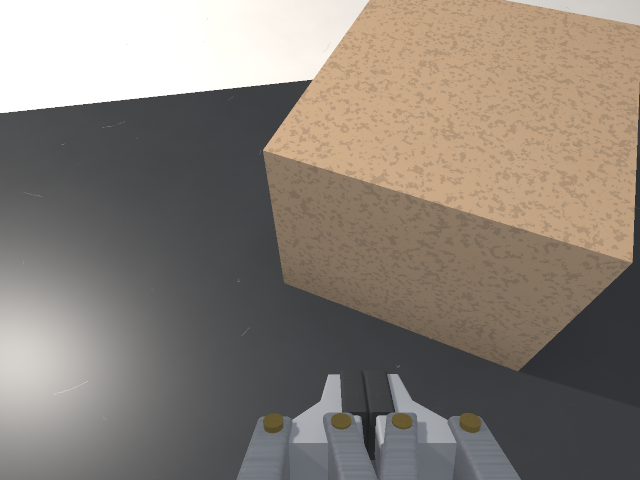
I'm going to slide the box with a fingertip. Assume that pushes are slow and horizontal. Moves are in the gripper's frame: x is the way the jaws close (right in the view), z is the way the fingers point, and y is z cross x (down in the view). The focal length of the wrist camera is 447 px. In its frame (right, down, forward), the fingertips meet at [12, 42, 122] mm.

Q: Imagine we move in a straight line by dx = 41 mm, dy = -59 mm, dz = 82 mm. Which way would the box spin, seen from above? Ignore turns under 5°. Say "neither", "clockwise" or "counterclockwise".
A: neither

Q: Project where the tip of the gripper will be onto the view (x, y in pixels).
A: [451, 136]
